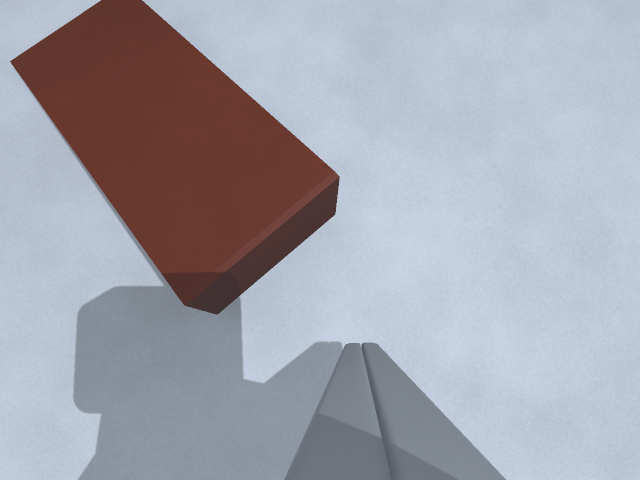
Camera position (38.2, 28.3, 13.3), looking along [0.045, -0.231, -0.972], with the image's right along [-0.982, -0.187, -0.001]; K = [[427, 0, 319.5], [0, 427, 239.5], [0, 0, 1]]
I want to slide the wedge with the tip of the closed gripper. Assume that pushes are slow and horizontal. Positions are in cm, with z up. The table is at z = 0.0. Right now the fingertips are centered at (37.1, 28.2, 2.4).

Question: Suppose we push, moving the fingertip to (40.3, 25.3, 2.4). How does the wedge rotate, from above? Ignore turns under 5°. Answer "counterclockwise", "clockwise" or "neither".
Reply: neither

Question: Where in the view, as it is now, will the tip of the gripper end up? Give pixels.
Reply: (261, 216)
